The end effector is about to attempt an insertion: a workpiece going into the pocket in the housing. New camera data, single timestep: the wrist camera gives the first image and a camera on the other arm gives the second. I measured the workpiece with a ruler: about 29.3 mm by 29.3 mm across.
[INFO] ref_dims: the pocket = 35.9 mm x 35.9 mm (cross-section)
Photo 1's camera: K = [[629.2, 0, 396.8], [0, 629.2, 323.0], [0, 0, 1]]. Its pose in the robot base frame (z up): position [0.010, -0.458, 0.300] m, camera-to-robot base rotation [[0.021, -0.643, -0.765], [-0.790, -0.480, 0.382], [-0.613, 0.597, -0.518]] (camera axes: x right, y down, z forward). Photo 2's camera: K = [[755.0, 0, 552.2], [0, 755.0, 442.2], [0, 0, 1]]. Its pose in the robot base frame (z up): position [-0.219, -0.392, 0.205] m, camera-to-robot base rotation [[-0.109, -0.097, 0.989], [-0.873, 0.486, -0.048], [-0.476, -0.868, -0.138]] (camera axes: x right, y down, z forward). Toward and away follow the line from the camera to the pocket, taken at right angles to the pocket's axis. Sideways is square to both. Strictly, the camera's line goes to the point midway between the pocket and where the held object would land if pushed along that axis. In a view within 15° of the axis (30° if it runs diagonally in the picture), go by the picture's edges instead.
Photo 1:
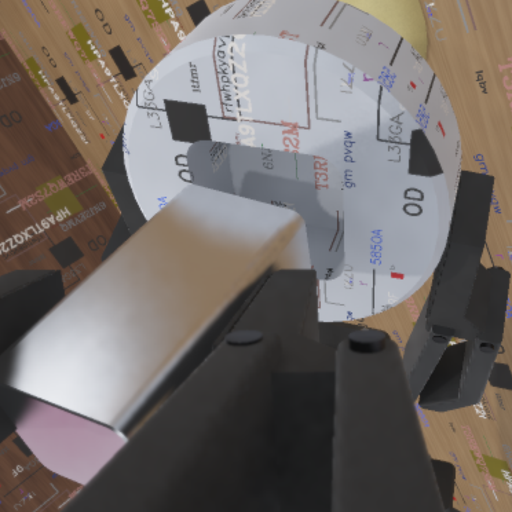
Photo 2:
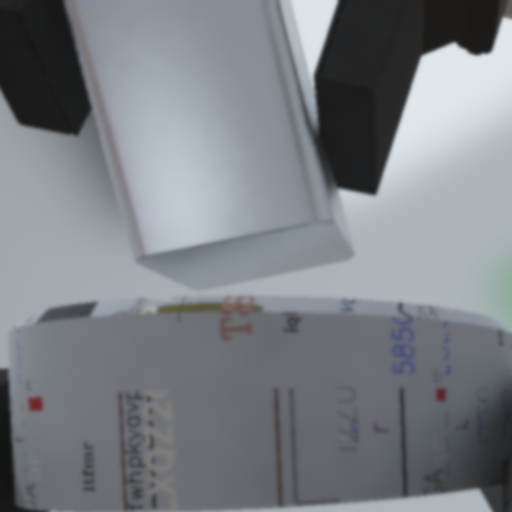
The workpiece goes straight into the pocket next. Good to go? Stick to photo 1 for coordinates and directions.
Not yet. Tilt the workpiece's tail end 10° right and 7° toward the camera, pivoting on its tip. Turn it 2° clockwise, as seen from its tail end. Then slide it straight in.
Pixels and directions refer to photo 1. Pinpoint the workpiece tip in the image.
x=253, y=250
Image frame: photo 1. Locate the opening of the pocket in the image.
x=269, y=215
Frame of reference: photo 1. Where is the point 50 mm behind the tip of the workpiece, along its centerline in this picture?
x=104, y=422
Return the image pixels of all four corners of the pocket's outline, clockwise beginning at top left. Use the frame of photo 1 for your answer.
x=181, y=136, x=342, y=159, x=344, y=283, x=209, y=262
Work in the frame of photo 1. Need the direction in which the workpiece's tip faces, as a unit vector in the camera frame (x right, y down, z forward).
[0.38, -0.67, 0.63]
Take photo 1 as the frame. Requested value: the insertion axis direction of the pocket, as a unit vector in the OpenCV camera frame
[0.18, -0.71, 0.68]
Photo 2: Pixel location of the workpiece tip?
x=257, y=260
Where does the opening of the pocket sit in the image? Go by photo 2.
x=263, y=329
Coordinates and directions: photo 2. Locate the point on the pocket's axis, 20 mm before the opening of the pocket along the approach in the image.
x=258, y=207
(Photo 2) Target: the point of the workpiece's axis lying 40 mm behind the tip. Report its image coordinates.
x=193, y=12
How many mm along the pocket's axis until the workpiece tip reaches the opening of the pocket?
11 mm
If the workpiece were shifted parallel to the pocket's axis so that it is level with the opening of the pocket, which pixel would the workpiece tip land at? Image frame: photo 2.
x=260, y=328
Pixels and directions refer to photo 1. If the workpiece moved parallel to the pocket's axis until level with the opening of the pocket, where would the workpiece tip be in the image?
x=269, y=220
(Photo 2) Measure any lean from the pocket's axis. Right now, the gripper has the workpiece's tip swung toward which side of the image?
Right
